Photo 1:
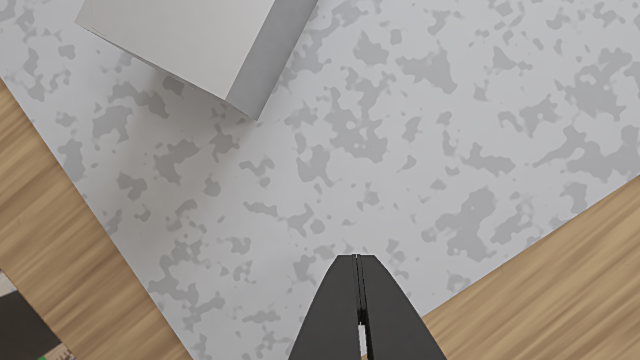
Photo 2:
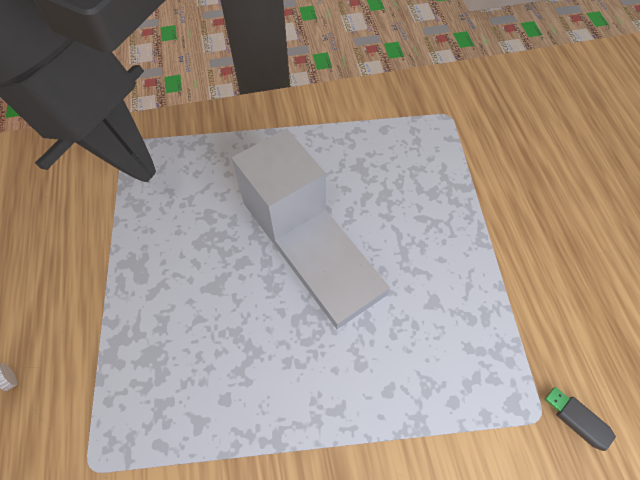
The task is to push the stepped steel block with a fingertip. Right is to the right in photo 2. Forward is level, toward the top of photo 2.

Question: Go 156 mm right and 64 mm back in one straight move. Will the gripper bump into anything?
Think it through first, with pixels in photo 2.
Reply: Path of the gripper's tip: [149, 177] to [355, 250]
Height above the table: 57 mm to 57 mm
After 96 mm, a finger hits the stepped steel block at [266, 202].
Answer: Yes
